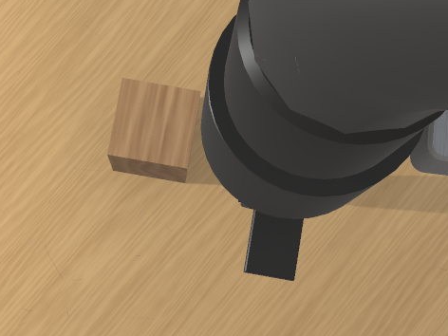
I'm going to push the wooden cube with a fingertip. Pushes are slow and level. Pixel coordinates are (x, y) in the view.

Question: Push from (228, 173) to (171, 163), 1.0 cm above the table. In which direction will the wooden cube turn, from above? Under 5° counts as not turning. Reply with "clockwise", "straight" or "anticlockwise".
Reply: clockwise
